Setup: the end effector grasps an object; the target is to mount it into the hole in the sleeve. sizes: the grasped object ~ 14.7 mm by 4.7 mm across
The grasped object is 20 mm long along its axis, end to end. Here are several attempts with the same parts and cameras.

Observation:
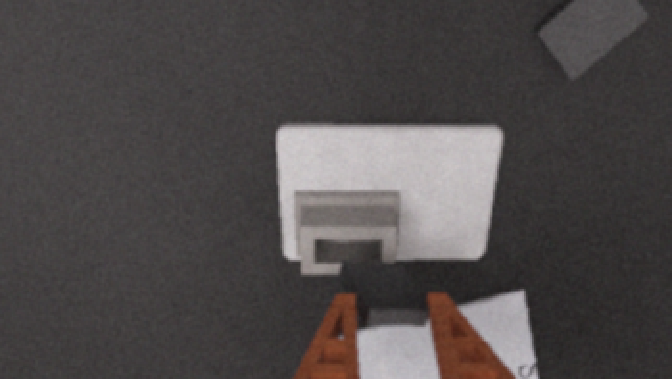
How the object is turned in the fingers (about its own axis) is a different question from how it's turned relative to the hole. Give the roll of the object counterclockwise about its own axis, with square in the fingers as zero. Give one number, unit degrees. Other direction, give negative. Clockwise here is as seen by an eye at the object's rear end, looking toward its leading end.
-13.0

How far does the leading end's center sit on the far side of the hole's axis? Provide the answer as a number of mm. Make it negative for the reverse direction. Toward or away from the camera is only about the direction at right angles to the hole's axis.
-1.1

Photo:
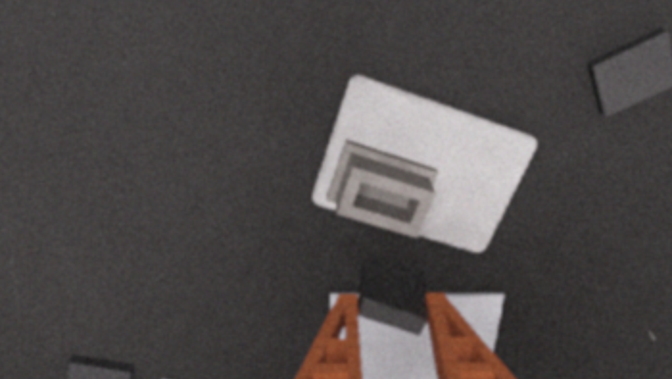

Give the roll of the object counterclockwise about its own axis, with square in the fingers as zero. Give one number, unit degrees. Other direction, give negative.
-19.0

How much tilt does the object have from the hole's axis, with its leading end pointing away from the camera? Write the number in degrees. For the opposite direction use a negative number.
-0.4

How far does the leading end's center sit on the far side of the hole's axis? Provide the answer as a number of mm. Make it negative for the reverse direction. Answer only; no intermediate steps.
3.9

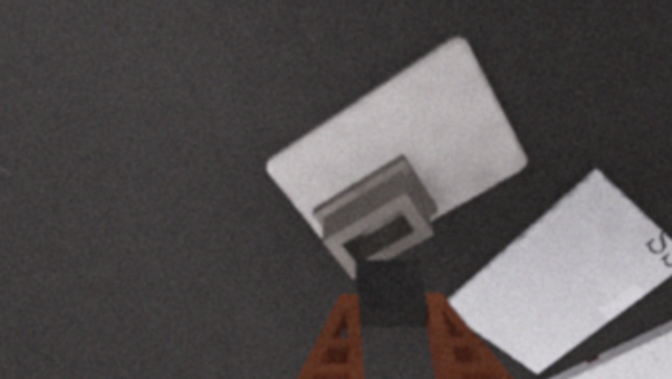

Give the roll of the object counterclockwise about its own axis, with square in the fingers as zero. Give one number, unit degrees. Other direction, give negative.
0.0

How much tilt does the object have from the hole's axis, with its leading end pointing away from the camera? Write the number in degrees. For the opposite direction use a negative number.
1.9

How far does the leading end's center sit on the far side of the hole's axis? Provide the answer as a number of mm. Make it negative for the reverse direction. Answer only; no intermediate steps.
2.5

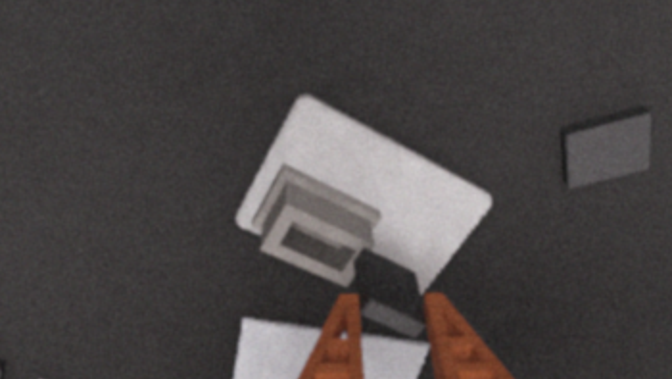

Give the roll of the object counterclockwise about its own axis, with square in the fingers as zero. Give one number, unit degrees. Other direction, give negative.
-30.5

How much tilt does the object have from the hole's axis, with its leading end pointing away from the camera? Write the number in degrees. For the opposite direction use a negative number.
0.3

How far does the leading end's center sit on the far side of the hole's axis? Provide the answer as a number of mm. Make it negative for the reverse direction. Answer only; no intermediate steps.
4.6

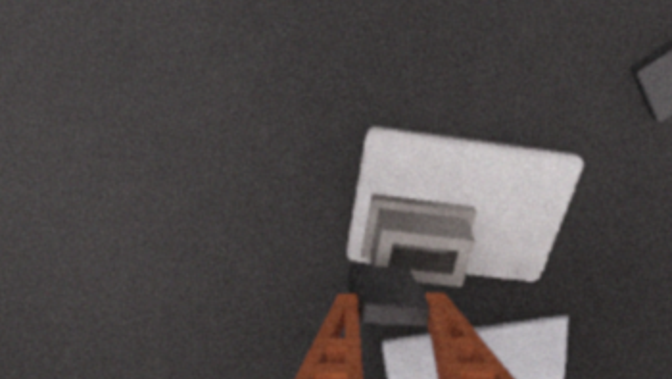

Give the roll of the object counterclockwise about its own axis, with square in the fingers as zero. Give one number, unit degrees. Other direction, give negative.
-7.6

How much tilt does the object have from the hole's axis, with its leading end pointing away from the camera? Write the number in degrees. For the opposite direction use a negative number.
6.1

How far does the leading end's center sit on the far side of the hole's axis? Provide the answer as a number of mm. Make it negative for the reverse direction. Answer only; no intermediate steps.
-4.0

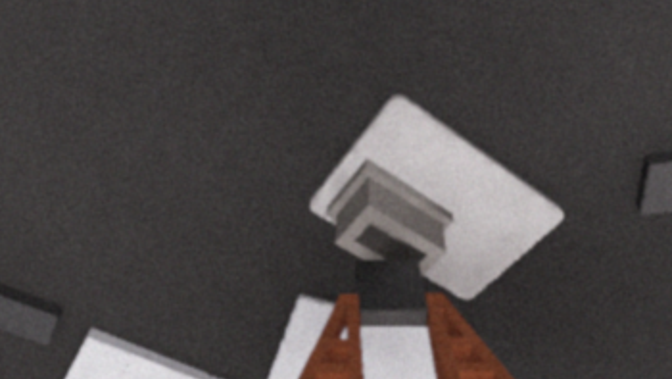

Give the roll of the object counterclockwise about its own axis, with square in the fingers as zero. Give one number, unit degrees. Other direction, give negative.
0.0

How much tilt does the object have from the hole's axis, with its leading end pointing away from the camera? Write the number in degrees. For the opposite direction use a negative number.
7.6

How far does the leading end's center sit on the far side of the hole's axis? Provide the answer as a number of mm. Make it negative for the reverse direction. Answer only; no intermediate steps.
1.2

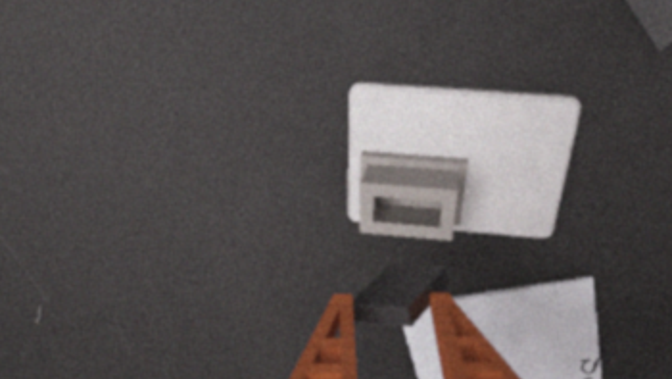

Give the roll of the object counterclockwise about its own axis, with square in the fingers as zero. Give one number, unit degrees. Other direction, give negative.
15.3

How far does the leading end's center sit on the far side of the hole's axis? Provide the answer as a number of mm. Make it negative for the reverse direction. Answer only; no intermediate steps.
6.5

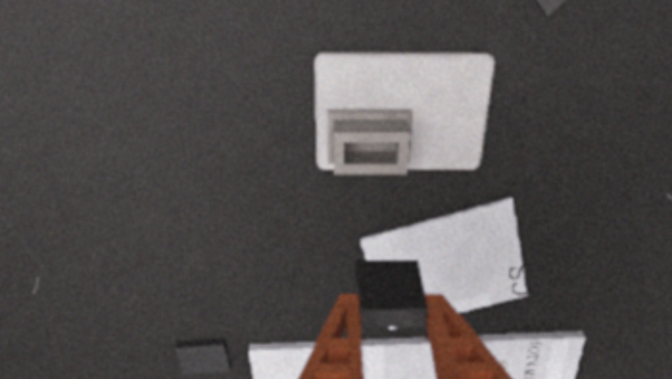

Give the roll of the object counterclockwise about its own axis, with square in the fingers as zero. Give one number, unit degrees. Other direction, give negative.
0.0

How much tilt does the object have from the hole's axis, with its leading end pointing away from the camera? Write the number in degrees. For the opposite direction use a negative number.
0.0

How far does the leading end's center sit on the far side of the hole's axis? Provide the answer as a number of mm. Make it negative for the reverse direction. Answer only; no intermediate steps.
0.0
